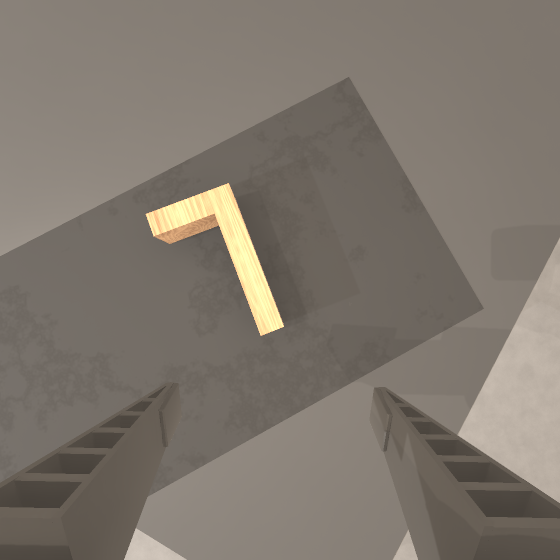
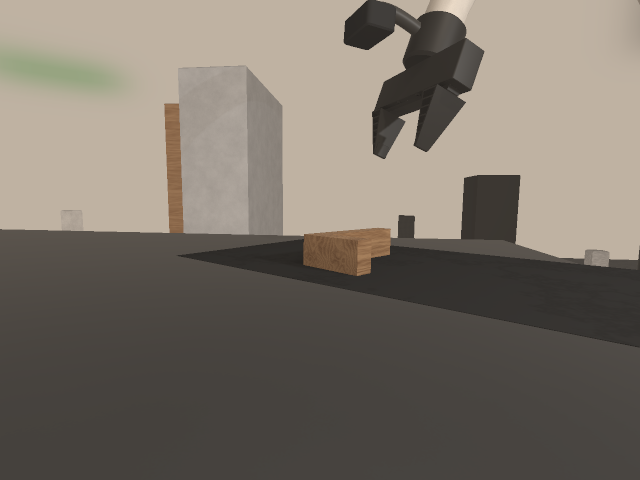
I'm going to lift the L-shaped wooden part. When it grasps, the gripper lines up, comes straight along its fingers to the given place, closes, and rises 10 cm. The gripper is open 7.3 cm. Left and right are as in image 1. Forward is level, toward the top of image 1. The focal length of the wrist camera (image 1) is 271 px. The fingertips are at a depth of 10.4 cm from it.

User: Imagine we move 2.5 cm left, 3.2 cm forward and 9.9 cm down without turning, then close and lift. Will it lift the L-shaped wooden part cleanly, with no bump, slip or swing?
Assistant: Yes
